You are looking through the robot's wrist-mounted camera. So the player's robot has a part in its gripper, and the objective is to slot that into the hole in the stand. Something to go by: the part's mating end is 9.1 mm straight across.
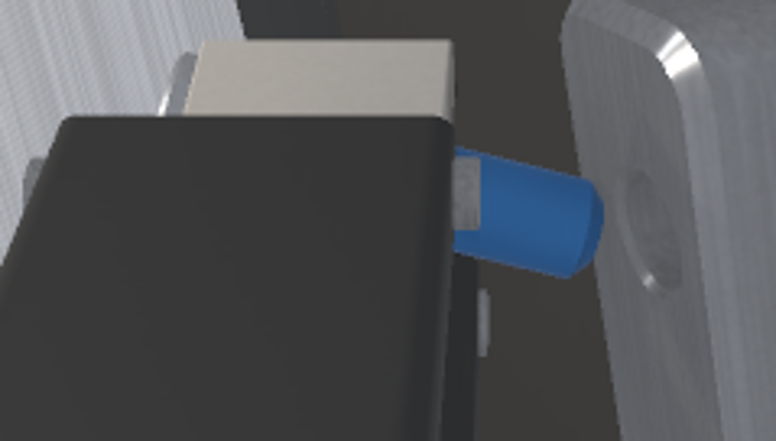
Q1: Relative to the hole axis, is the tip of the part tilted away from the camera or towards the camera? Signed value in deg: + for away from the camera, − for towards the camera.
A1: -6
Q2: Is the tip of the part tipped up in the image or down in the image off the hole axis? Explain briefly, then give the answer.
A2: Tip at (594, 233)
10 mm back along its center line: (487, 206)
If it were straight, that would be at (492, 266)
The difference has a component of 58.4 px up in the image
At about 11.36 px/mm, that's 58.4 / 11.36 = 5.1 mm
Its tail end leans asin(5.1 / 10) = 31° that way, so its tip points down in the image
So: down
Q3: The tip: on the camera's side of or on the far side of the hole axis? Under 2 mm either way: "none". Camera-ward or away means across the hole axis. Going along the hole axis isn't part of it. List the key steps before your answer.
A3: Tip at (594, 233), hole at (647, 232)
Gap along the axis ≈ 3.7 mm
Pushed straight in, it lands at (631, 221)
Its miss has a component of 11.4 px away from the camera
Scale that way ≈ 4.06 px/mm
Offset = 11.4 / 4.06 = 2.8 mm
So: far side
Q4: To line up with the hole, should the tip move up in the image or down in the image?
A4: down
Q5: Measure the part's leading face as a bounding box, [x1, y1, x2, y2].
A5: [584, 200, 604, 265]
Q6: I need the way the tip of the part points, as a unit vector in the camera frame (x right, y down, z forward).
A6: [0.96, 0.25, 0.16]
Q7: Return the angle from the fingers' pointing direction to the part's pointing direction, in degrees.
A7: 95
